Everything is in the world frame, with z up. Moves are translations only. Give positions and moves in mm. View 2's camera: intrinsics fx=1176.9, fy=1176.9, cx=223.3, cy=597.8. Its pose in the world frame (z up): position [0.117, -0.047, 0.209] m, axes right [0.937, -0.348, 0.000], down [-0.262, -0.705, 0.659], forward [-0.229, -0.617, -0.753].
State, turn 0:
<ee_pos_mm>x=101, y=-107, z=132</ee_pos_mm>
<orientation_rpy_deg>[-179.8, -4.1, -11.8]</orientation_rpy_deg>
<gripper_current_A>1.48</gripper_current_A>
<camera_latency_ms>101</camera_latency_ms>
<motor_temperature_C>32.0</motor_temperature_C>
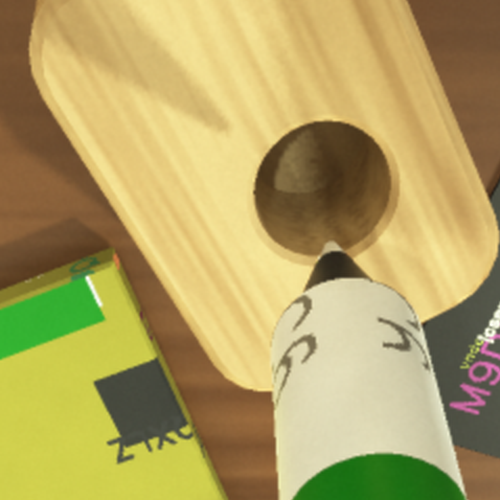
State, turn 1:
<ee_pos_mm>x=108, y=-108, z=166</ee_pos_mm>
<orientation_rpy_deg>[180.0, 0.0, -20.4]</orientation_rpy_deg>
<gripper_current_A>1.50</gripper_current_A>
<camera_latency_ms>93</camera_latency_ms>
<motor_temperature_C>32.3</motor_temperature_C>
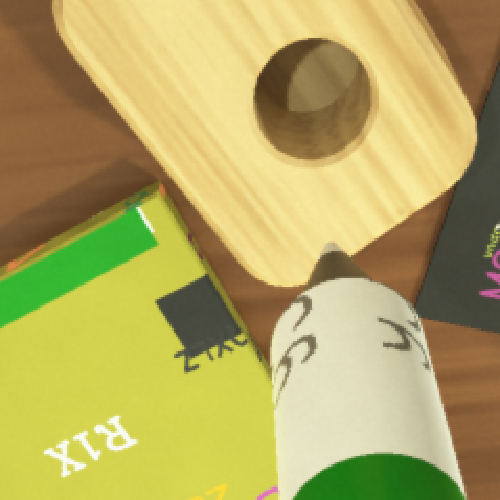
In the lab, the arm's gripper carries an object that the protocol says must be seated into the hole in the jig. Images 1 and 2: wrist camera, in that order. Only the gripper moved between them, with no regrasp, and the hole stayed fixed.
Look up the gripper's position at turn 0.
x=101, y=-107, z=132
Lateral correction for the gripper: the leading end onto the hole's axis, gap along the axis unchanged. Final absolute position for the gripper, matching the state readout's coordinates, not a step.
x=109, y=-106, z=166
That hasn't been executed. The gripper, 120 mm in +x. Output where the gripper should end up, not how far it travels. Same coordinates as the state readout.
x=228, y=-108, z=166
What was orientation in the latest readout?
[180.0, 0.0, -20.4]
